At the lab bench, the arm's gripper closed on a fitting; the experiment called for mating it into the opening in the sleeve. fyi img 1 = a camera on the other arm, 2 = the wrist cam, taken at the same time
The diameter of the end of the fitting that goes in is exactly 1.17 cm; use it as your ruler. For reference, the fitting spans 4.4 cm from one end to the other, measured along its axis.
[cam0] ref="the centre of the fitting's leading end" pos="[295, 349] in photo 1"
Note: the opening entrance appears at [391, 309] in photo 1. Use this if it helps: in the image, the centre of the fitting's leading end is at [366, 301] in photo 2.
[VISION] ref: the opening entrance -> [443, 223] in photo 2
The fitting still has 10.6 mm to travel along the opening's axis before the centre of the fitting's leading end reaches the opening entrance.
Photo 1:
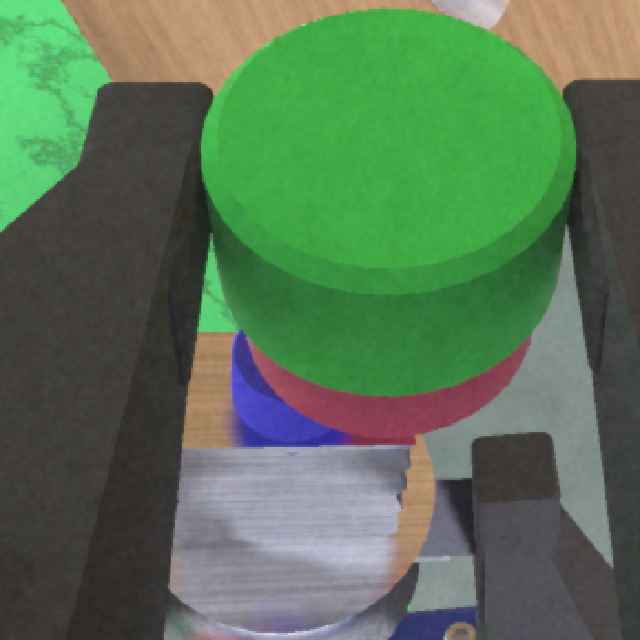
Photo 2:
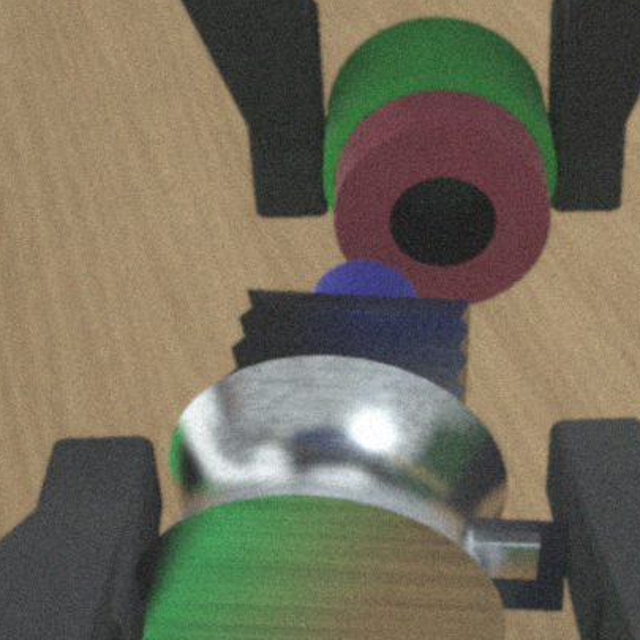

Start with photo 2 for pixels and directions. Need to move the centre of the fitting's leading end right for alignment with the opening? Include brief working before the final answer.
Leading end at [366, 301], opening at [443, 223]
Gap along the axis ≈ 10.6 mm
Pushed straight in, it lands at [367, 244]
Its miss has a component of 76.4 px left
Scale that way ≈ 8.75 px/mm
Offset = 76.4 / 8.75 = 8.7 mm
So: Yes
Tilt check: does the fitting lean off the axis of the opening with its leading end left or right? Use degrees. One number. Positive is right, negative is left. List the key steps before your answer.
Leading end at [366, 301]
30 mm back along its center line: [336, 503]
If it were straight, that would be at [363, 503]
The difference has a component of 27.1 px left
At about 10.92 px/mm, that's 27.1 / 10.92 = 2.5 mm
Its rear end leans asin(2.5 / 30) = 5° that way, so its leading end points right
So: +5
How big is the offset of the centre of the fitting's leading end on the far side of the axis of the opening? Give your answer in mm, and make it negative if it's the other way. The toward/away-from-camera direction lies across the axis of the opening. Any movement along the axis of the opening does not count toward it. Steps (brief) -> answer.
Photo 2: leading end at [366, 301], opening at [443, 223]
Photo 1: leading end at [295, 349], opening at [391, 309]
Let g be the gap along the axis, d the offset away from photo 2's camera, and s the offset to the right in photo 2
s ≈ -8.7 mm
In photo 2 it looks 8.0 mm out along the axis: 0.57 g + 0.82 d + 0.04 s = 8.0
In photo 1 it looks 3.6 mm out along the axis: 0.55 g - 0.83 d - 0.01 s = 3.6
Solving: g = 10.6 mm, d = 2.8 mm
So: +2.8
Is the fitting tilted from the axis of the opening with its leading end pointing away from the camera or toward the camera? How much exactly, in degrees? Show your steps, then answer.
Leading end at [366, 301]
30 mm back along its center line: [336, 503]
If it were straight, that would be at [363, 503]
The difference has a component of 0.8 px away from the camera
At about 7.41 px/mm, that's 0.8 / 7.41 = 0.1 mm
Its rear end leans asin(0.1 / 30) = 0° that way
So: 0°
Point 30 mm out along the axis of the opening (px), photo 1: [391, 472]
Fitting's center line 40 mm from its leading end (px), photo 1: [283, 538]
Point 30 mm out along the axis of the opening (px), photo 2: [453, 400]
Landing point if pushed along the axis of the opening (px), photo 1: [289, 284]
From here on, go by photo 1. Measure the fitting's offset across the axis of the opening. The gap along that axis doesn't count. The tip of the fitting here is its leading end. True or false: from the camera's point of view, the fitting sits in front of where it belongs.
False
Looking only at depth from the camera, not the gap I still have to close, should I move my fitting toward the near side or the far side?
Toward the near side.
